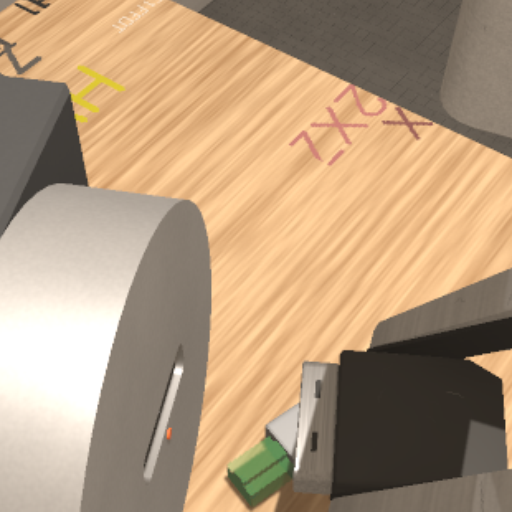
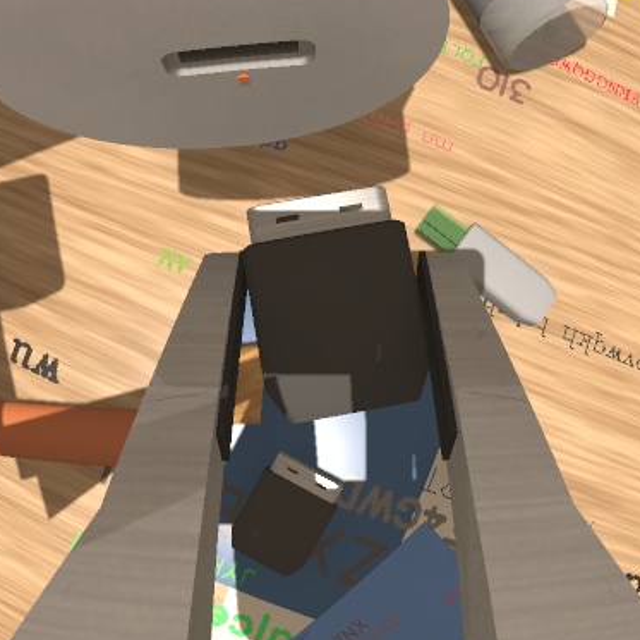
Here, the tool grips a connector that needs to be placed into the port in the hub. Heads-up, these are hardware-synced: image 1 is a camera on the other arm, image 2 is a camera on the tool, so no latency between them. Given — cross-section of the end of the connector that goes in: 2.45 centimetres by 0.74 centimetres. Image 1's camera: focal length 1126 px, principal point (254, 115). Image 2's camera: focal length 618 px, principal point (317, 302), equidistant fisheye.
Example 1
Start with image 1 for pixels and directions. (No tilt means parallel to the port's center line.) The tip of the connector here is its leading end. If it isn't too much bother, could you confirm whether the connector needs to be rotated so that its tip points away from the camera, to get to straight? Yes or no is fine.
Yes
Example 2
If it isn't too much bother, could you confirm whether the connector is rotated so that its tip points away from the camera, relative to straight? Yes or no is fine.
No
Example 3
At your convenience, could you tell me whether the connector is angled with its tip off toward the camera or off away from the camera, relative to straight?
Toward
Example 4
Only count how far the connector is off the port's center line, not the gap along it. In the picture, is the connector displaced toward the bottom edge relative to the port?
No
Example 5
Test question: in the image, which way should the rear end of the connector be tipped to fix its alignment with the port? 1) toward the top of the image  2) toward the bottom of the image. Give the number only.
2
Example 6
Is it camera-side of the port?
No.
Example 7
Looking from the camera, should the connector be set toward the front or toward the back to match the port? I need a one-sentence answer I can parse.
It should be set toward the front.
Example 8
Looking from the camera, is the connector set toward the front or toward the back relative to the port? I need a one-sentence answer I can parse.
It is set toward the back.
